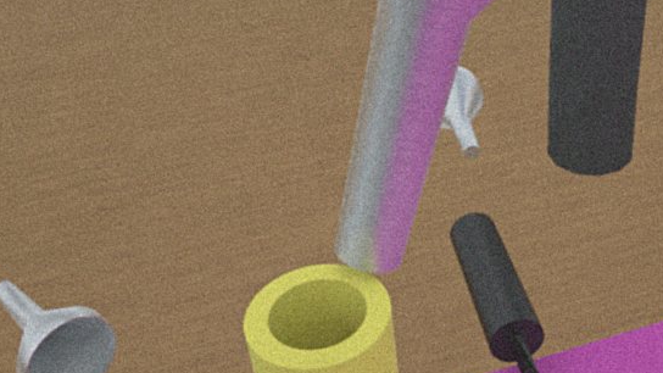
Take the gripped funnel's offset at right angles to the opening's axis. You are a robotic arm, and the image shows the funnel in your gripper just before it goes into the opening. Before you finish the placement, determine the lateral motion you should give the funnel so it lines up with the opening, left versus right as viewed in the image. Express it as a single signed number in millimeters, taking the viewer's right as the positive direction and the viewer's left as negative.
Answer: -8.5 mm
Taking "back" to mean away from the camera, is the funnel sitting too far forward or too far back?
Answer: too far back
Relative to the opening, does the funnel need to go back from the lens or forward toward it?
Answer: Forward toward the lens, 8.7 mm.
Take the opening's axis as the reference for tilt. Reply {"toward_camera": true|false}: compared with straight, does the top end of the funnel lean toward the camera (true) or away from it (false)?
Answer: {"toward_camera": false}
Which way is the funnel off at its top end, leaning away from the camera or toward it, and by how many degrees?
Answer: Away from the camera, 8.2°
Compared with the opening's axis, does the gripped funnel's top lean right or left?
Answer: right
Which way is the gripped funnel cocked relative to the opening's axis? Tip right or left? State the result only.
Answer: left
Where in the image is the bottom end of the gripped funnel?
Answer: (367, 254)
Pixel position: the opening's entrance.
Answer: (317, 313)
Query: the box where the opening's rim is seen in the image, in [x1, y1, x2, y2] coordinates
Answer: [267, 279, 367, 350]
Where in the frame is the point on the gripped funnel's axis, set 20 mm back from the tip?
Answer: (396, 133)
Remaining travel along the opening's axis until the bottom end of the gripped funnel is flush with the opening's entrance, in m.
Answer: 0.0019 m
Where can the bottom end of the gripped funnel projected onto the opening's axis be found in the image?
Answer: (315, 302)
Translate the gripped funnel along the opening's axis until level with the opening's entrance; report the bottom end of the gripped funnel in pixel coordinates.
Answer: (369, 263)
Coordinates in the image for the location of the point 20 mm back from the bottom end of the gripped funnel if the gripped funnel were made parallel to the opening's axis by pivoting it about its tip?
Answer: (353, 142)
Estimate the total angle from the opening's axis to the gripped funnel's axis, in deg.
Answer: 20.1
